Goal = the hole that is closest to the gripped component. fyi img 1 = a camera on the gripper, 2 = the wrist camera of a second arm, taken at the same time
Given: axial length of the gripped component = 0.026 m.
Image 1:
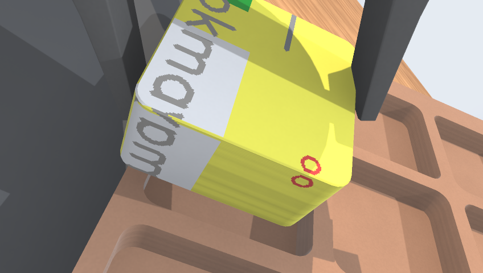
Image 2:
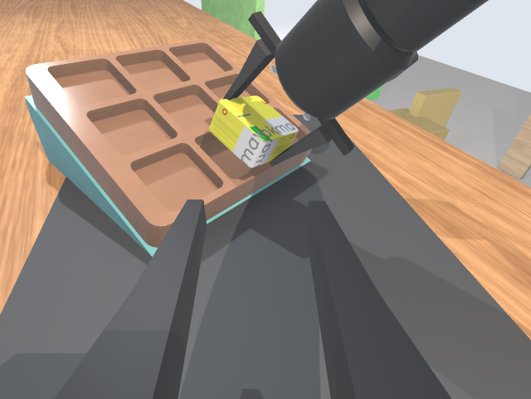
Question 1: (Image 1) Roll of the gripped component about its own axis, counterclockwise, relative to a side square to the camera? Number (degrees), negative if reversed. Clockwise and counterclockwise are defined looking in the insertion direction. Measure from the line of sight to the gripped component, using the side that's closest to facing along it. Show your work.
Across its leading end, its midline runs from (150, 90) to (306, 156)
Square to the camera, that would run from (157, 79) to (303, 169)
So it's rolled about 12° counterclockwise
Final answer: 12

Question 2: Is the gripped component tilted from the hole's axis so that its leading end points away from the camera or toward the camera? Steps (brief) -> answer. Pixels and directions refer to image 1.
If it were straight, the gripped component would be seen about 50° from end-on
It's seen about 40° from end-on
Its back end leans 50 - 40 = 10° toward the camera, so its leading end points away from the camera
Final answer: Away

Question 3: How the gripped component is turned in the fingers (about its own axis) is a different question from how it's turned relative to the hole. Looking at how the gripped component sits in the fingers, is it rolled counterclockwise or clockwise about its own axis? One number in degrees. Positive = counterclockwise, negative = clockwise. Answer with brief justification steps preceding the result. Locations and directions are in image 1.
Across its leading end, its midline runs from (150, 90) to (306, 156)
Square in the fingers, that would run from (145, 105) to (306, 141)
So it's rolled about 13° clockwise
Final answer: -13

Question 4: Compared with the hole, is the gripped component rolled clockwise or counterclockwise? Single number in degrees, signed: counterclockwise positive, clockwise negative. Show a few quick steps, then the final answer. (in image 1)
Across its leading end, its midline runs from (150, 90) to (306, 156)
Matched to the hole, that would run from (150, 89) to (306, 157)
So it's rolled about 1° counterclockwise
Final answer: 1

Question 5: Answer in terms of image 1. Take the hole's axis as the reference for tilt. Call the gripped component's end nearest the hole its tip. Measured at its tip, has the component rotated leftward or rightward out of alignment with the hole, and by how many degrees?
Leftward, 4°

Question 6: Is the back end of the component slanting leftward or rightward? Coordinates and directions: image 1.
It slants rightward.

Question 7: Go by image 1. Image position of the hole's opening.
(242, 164)

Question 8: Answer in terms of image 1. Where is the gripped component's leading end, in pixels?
(231, 124)

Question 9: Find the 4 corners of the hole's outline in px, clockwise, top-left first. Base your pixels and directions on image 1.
(187, 89), (315, 141), (312, 261), (137, 197)

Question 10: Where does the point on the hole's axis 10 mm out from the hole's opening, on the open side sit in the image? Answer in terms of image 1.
(253, 144)

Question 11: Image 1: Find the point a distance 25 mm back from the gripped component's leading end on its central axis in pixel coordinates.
(265, 69)

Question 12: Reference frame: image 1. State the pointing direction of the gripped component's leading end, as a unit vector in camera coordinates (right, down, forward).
[-0.36, 0.52, 0.78]

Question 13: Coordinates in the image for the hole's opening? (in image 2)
(234, 149)

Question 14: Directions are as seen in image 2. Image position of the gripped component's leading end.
(248, 142)

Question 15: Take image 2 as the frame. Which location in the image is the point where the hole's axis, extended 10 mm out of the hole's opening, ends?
(237, 140)

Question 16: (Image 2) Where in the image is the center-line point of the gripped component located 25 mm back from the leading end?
(260, 116)

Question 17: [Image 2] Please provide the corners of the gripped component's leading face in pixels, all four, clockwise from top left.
(206, 128), (246, 120), (286, 155), (250, 169)

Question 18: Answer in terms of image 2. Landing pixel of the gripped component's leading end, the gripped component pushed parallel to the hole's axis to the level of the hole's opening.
(242, 155)

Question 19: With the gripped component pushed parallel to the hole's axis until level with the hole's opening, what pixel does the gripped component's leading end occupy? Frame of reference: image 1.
(214, 157)
